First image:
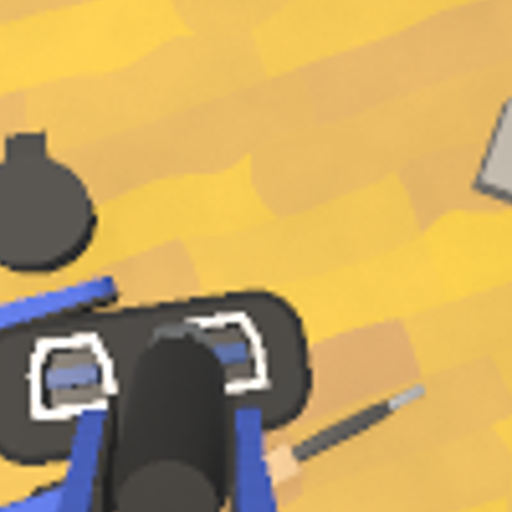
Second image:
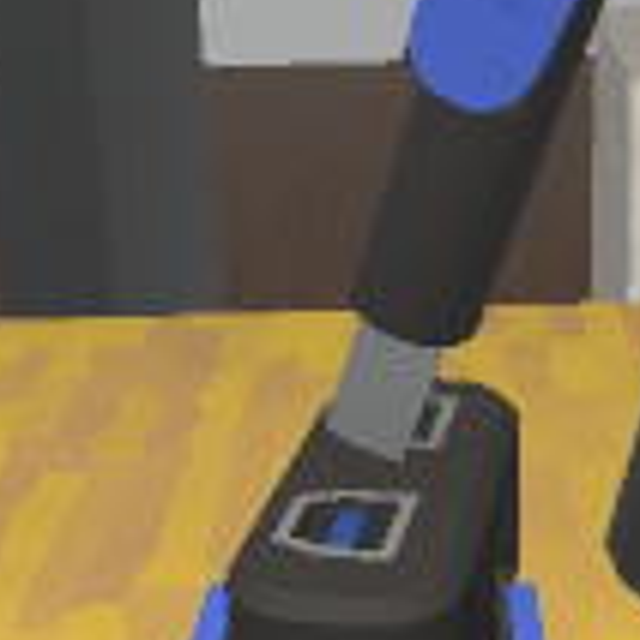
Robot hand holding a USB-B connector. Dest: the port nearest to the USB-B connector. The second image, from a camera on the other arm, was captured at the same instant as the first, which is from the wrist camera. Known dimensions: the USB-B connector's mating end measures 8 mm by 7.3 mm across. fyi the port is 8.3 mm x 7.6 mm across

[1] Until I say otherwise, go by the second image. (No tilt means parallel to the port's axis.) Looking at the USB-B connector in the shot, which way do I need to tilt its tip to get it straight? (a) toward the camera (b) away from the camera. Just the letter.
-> a

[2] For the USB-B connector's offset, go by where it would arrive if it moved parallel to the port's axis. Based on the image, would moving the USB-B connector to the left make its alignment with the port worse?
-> Yes

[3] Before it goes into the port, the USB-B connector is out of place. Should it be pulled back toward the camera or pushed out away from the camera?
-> Pushed out

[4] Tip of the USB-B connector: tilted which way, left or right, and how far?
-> 18° to the left

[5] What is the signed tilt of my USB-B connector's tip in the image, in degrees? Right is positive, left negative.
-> -18°

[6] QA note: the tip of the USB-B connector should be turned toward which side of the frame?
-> Right
